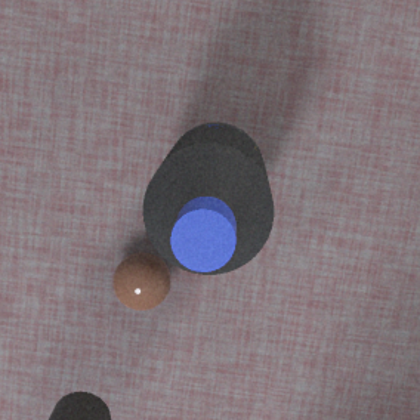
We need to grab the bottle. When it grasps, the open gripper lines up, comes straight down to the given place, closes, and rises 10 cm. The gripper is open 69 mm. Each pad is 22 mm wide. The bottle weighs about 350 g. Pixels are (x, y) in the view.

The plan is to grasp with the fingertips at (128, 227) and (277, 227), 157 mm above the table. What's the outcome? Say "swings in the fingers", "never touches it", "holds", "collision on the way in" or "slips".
holds
